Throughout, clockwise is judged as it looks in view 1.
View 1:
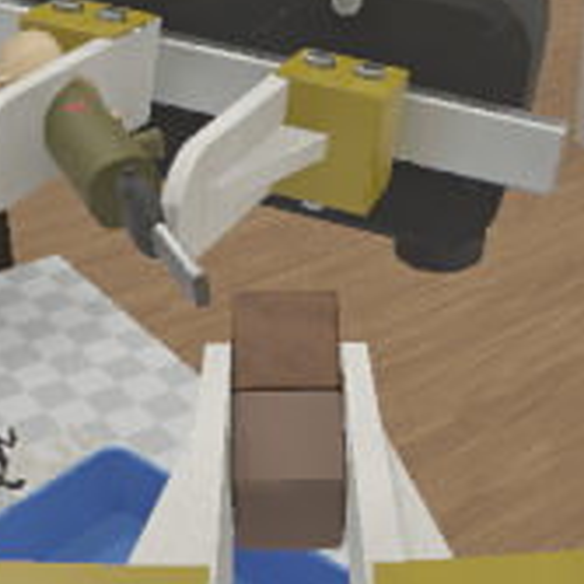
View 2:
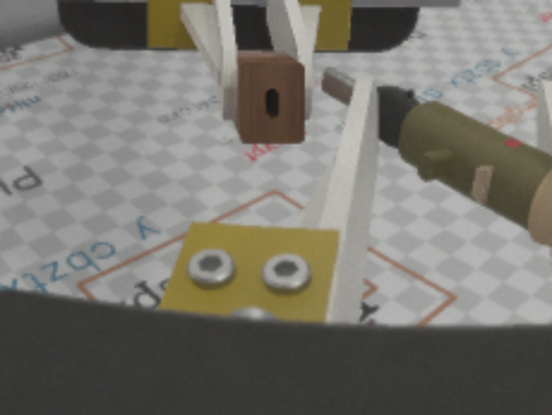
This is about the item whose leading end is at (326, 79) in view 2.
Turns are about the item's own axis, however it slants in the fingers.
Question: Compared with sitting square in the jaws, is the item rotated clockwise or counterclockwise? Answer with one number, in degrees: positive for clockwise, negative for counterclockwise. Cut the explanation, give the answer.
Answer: -13
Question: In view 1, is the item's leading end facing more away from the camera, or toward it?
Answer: Toward
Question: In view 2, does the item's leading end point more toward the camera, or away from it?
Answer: Away
